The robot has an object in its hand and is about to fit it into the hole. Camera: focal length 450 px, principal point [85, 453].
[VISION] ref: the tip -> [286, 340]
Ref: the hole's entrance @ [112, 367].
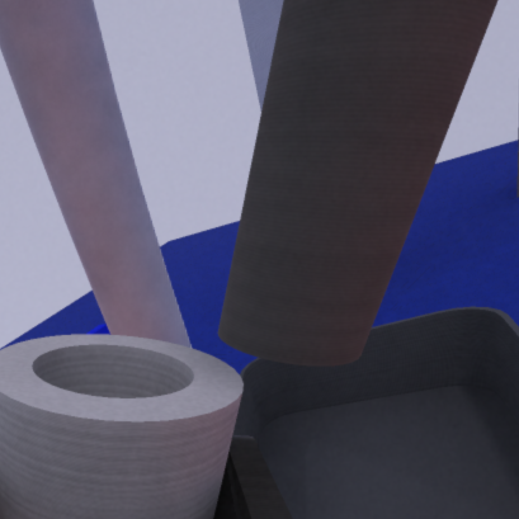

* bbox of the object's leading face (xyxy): [217, 320, 361, 366]
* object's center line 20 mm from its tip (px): [324, 206]
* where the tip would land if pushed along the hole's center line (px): [283, 353]
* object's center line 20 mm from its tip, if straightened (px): [322, 206]
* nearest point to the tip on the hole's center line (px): [113, 352]
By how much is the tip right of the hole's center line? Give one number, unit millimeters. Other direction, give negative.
25.7
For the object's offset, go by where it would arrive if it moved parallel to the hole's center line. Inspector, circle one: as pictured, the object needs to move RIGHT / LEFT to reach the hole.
Left
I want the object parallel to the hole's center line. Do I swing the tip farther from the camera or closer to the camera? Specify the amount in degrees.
4° closer
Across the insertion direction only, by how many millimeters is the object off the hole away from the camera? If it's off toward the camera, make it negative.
+19.4 mm
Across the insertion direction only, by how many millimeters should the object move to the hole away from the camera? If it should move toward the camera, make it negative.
-19.4 mm
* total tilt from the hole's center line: 4°
